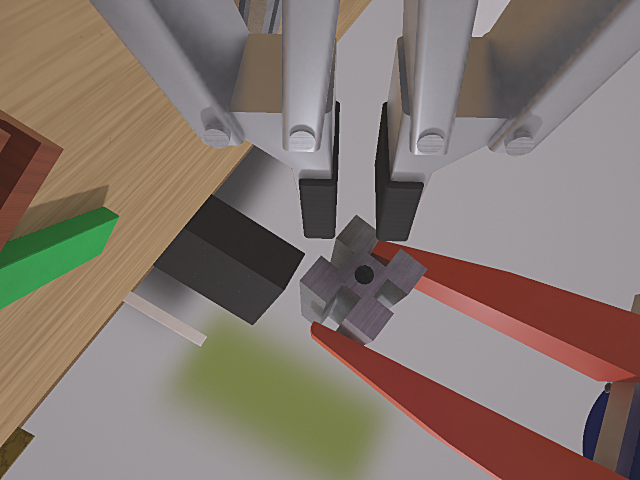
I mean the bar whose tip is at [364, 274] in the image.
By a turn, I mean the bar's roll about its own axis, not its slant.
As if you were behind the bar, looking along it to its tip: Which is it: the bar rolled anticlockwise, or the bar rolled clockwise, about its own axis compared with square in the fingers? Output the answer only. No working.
Anticlockwise

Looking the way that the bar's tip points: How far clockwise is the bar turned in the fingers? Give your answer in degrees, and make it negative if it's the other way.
-13

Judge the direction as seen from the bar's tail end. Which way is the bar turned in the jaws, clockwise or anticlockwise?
Anticlockwise

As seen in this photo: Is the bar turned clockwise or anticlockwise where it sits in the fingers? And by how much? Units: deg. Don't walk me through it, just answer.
Clockwise, 13 deg

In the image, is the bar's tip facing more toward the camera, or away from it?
Toward
